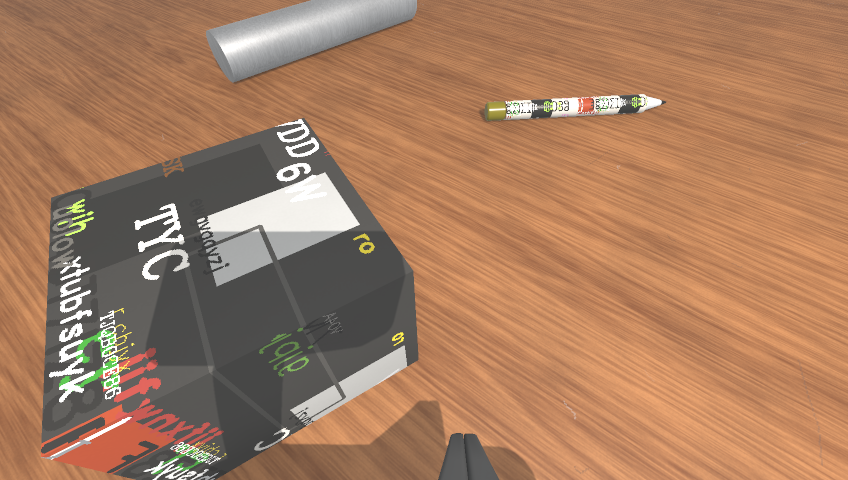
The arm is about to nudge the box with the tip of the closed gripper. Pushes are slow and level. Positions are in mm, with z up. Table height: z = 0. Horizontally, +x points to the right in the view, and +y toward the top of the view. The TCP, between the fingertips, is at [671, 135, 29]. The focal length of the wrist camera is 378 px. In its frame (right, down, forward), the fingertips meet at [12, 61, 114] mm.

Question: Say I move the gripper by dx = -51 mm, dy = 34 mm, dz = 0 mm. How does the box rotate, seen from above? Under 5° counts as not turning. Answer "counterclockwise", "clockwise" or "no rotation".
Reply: no rotation

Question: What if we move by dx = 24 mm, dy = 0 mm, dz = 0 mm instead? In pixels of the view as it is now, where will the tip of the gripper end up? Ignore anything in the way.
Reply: [543, 440]

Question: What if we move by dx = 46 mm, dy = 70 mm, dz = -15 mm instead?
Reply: [552, 275]

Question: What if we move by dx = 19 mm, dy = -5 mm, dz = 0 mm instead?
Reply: [528, 460]

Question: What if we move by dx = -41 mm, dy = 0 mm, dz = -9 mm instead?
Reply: [335, 447]
